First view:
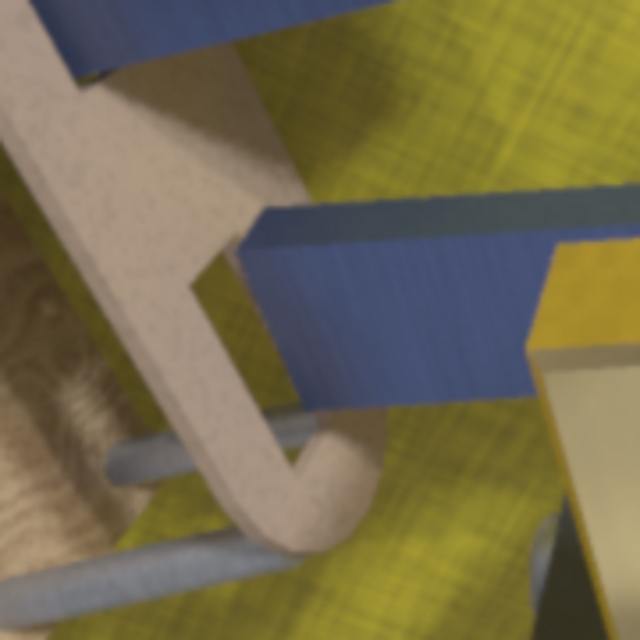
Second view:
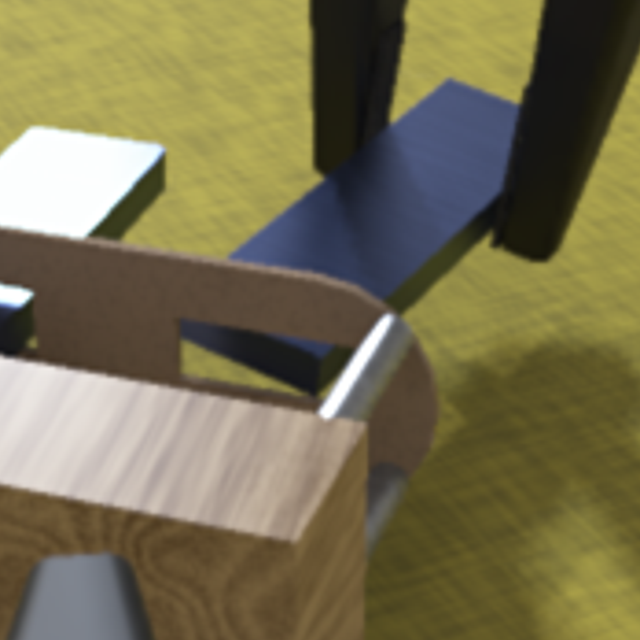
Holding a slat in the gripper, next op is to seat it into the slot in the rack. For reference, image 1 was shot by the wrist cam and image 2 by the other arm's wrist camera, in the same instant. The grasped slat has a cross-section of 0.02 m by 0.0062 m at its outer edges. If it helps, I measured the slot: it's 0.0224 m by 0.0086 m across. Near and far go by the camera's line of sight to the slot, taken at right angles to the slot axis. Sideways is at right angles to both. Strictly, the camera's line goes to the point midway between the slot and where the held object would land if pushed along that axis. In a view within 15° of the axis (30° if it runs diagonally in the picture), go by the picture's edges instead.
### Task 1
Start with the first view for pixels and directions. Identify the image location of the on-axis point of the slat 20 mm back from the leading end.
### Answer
[498, 297]
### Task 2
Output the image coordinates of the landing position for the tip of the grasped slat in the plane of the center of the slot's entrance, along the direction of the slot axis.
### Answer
[251, 319]
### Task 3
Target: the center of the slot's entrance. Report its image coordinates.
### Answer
[265, 359]
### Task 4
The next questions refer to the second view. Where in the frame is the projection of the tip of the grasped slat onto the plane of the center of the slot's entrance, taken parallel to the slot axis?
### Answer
[237, 359]
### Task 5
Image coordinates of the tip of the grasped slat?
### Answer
[246, 347]
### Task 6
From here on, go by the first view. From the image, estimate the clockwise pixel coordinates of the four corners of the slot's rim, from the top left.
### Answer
[232, 236], [332, 423], [298, 480], [188, 285]
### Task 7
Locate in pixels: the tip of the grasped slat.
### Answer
[282, 312]
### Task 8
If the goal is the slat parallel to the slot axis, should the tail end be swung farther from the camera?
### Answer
no
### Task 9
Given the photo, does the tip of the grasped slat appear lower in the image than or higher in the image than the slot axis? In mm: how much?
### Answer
higher, 3.9 mm
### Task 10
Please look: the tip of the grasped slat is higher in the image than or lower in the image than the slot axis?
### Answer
higher
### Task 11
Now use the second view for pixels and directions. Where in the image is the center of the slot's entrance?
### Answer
[268, 357]
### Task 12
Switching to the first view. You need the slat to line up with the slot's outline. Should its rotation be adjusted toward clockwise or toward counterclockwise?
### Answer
It should be adjusted toward clockwise.
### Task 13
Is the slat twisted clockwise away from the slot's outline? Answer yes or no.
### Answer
No
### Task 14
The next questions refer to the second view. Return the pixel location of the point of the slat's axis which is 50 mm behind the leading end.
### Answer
[431, 185]
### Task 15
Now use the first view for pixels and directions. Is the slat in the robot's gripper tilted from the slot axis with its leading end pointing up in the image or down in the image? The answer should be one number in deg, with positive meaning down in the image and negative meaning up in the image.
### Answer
-9.3
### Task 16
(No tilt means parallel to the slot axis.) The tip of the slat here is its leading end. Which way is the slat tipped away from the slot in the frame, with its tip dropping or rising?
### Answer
rising
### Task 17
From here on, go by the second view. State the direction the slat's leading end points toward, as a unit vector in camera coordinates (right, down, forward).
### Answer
[-0.50, 0.49, -0.71]
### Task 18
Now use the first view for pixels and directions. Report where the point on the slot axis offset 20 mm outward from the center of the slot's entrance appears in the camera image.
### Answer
[469, 312]
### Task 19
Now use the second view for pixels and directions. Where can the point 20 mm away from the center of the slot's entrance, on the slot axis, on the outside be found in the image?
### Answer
[321, 282]
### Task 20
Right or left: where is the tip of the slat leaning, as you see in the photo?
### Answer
left
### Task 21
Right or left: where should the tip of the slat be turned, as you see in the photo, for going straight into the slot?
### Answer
right
